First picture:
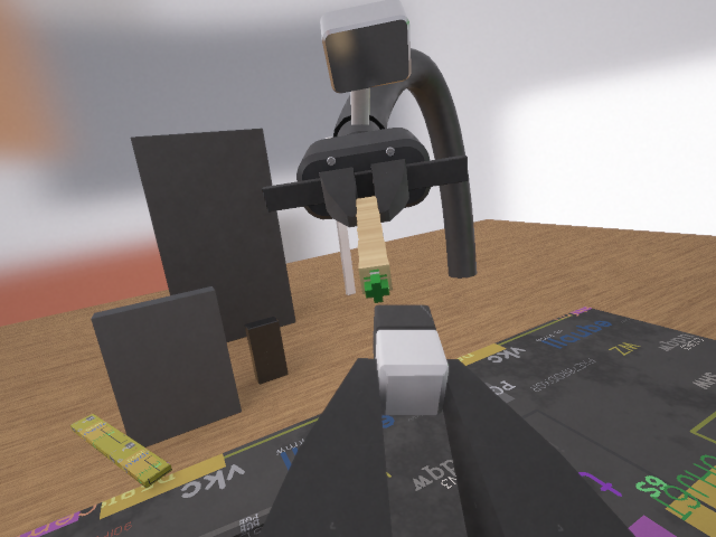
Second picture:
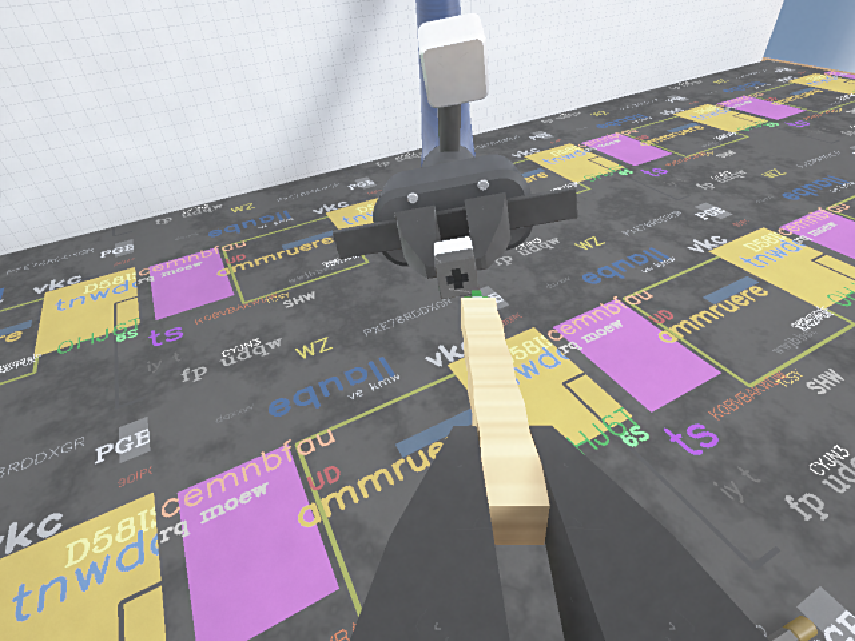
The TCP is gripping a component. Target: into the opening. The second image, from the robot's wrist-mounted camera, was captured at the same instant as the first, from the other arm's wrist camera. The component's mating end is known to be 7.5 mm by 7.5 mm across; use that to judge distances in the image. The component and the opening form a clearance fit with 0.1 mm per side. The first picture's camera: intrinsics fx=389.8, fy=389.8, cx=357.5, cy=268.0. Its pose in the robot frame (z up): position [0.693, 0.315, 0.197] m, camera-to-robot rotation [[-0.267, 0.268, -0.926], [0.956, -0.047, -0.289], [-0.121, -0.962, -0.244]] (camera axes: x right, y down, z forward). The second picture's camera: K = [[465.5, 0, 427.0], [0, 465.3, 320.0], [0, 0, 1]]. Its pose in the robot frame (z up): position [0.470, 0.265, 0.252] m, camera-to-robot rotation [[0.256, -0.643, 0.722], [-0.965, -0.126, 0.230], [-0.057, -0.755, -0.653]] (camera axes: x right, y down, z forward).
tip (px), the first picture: (377, 293)
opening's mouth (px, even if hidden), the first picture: (400, 326)
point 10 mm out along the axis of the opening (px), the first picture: (396, 306)
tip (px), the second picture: (475, 300)
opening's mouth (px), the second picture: (457, 278)
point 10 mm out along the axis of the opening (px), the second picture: (458, 290)
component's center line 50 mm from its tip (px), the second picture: (493, 397)
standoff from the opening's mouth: 18.3 mm
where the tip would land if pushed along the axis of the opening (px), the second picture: (471, 278)
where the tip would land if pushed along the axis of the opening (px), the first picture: (381, 328)
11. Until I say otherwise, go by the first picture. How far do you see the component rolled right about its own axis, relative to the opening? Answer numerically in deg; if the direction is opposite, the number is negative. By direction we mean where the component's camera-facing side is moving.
-10
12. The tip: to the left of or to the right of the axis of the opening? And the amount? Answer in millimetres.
left, 5.0 mm
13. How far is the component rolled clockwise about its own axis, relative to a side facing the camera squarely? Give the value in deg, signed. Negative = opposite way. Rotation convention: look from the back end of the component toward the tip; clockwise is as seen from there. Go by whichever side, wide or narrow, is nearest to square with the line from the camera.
2
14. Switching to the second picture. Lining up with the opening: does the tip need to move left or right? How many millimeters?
left, 4.9 mm
